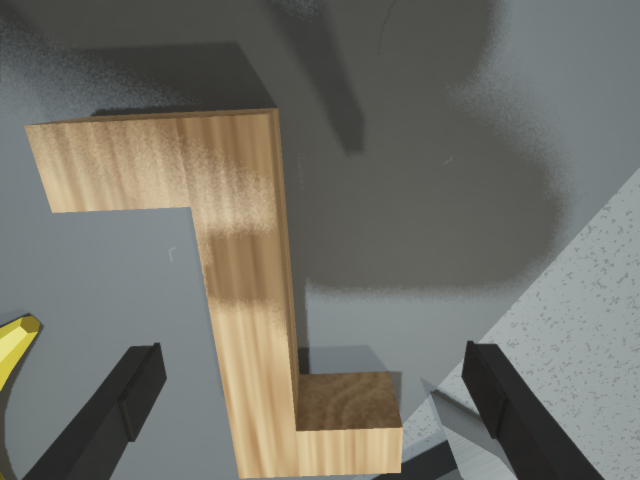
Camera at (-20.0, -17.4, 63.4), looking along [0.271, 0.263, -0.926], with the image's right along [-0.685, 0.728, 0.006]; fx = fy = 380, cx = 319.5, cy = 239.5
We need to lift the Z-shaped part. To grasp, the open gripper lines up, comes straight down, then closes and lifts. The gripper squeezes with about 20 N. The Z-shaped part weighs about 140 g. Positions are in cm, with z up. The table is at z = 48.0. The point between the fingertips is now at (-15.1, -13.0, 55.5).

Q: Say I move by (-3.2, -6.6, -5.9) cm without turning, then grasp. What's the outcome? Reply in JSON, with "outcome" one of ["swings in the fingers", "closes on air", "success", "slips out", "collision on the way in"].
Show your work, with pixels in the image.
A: Open fingertips: (118, 75) and (350, 74)
Their height above the table: 1.6 cm
Way in: clear.
Between the pads: nothing. They close 0.5 cm to the side of it.
Answer: {"outcome": "closes on air"}
